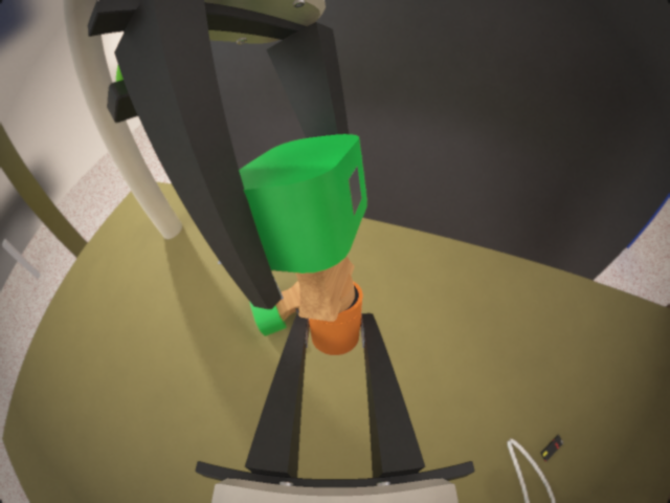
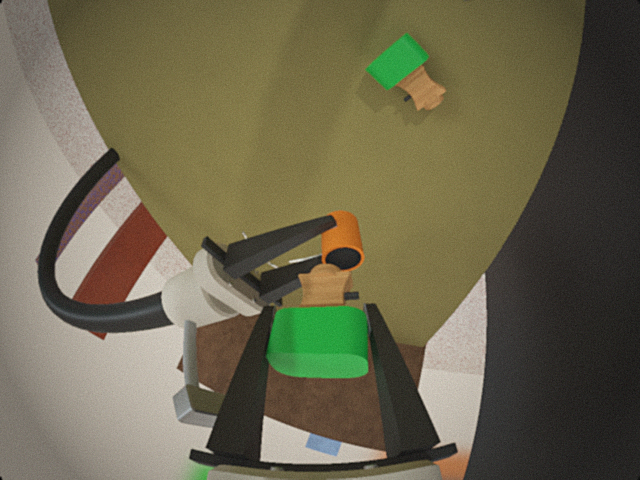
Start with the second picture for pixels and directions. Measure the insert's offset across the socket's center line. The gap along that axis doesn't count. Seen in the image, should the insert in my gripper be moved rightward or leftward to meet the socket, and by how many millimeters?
Rightward, 13.5 mm
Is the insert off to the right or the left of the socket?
It's off to the left.
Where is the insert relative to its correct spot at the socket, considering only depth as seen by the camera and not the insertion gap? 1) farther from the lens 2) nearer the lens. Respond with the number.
1
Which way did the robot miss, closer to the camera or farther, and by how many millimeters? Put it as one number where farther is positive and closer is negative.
+3.6 mm
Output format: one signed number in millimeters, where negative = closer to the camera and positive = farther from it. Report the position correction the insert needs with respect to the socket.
-3.6
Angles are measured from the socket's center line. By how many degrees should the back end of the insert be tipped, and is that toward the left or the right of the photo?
5.9°, toward the right.
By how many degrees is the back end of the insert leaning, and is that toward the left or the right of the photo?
5.9°, toward the left.
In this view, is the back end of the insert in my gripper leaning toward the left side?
Yes
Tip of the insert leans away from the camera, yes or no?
Yes
